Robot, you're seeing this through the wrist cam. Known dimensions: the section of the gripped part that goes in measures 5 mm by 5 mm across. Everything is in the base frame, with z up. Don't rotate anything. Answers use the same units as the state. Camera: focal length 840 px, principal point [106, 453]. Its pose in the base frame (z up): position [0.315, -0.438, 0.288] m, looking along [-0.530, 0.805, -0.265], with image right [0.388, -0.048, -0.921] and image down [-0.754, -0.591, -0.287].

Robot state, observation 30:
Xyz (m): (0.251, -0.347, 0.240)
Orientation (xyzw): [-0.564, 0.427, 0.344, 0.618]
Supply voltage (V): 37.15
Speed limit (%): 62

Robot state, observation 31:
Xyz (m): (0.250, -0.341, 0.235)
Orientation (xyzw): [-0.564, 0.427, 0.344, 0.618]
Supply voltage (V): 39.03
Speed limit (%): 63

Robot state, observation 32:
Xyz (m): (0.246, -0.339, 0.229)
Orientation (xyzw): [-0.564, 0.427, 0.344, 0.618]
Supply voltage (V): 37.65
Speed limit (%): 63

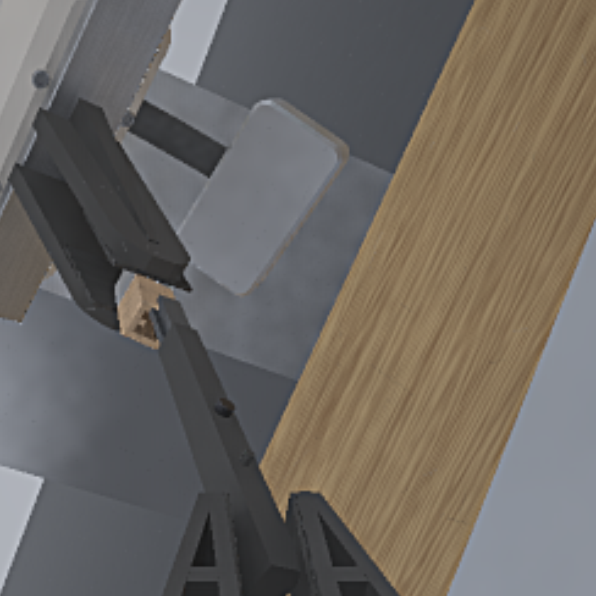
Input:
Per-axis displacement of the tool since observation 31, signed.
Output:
(-0.004, 0.002, -0.006)
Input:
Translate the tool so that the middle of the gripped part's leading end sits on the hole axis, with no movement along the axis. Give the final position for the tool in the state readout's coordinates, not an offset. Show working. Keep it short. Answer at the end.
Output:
Now at (0.246, -0.339, 0.229)
Move by (-0.006, 0.000, 0.000)
x: 0.246 - 0.006 = 0.240
y: -0.339 + 0.000 = -0.339
z: 0.229 + 0.000 = 0.229
Answer: (0.240, -0.339, 0.229)
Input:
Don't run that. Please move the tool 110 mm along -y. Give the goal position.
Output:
(0.246, -0.449, 0.229)
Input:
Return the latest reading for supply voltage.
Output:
37.65 V
